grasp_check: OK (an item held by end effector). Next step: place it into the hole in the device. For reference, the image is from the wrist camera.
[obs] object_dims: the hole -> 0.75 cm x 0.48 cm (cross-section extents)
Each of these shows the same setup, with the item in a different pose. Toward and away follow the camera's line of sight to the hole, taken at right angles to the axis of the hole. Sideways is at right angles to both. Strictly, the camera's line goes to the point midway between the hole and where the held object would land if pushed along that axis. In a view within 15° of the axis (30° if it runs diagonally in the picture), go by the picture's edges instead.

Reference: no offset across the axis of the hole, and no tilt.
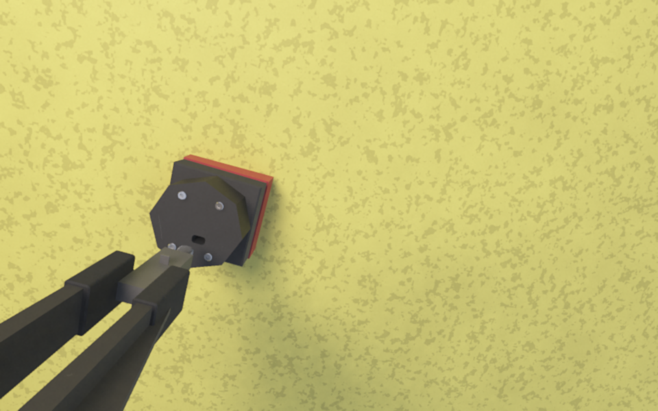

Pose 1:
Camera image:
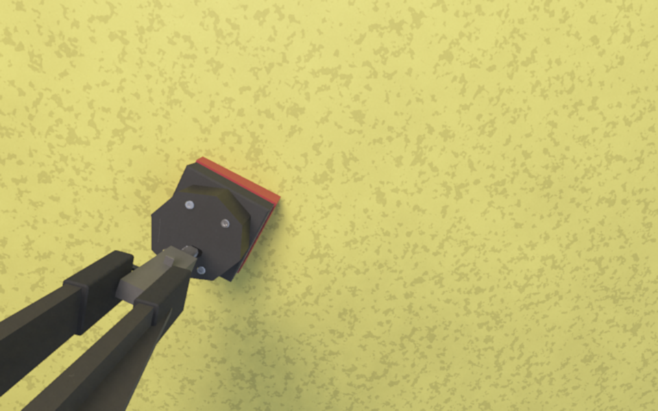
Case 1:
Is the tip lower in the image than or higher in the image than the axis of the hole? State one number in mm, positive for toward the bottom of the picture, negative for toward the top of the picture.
-1.4

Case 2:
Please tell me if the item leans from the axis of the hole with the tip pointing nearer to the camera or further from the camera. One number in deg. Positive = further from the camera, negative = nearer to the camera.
-2

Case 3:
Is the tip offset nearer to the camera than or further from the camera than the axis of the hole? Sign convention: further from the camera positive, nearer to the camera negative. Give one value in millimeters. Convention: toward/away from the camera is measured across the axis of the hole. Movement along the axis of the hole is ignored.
-4.1

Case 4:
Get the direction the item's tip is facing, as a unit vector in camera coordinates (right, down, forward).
[0.08, -0.23, 0.97]

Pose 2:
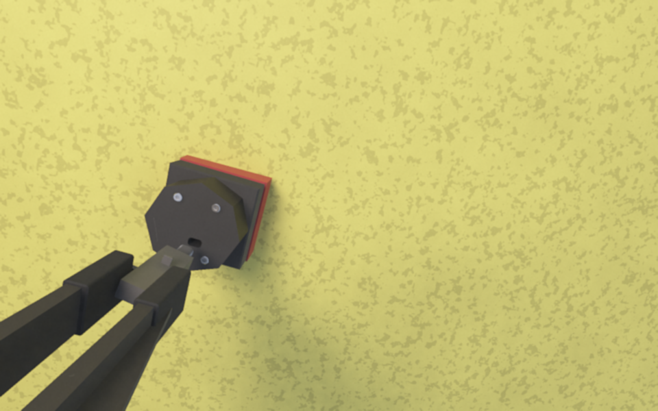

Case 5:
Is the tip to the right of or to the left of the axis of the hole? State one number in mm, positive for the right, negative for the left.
0.2

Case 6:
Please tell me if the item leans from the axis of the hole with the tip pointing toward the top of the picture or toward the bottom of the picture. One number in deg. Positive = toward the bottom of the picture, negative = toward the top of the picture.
0

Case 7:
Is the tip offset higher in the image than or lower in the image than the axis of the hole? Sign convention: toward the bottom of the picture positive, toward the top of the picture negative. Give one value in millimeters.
0.0

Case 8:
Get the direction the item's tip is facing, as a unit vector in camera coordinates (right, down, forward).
[0.02, -0.24, 0.97]

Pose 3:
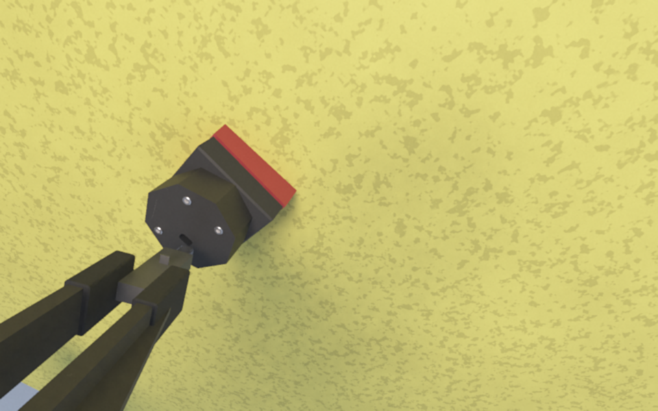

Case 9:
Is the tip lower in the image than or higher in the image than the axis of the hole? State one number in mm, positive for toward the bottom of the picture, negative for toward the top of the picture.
4.2

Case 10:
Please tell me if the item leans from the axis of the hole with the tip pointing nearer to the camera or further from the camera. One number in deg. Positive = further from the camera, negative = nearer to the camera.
21

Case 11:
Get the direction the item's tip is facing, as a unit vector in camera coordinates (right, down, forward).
[0.02, -0.24, 0.97]

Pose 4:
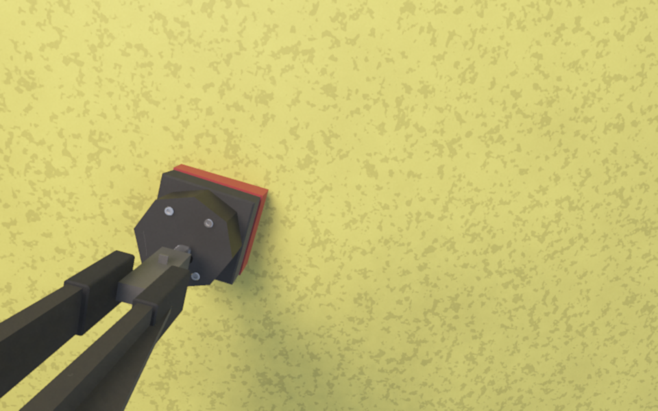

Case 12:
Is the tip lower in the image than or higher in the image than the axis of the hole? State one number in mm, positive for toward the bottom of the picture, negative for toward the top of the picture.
-3.8

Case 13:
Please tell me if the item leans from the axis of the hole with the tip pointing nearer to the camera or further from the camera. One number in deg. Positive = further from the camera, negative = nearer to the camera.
1

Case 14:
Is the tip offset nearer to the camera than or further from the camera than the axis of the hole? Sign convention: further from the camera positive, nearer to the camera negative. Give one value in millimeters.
-4.1

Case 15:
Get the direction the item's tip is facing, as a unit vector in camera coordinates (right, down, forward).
[-0.02, -0.25, 0.97]
